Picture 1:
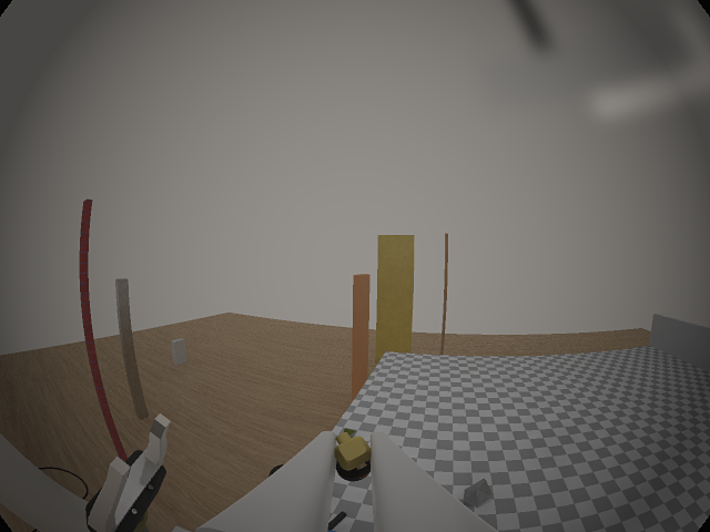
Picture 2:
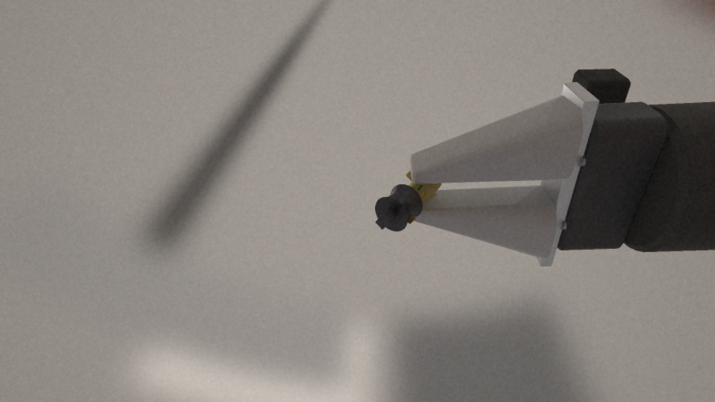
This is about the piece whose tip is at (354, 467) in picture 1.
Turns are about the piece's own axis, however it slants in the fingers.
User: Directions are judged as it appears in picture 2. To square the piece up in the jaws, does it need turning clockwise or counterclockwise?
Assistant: Counterclockwise
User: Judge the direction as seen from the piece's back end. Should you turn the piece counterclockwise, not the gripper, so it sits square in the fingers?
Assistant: No
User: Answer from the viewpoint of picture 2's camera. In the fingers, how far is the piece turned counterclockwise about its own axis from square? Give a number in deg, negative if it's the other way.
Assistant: -32
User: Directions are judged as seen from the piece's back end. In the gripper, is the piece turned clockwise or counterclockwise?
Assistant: Counterclockwise
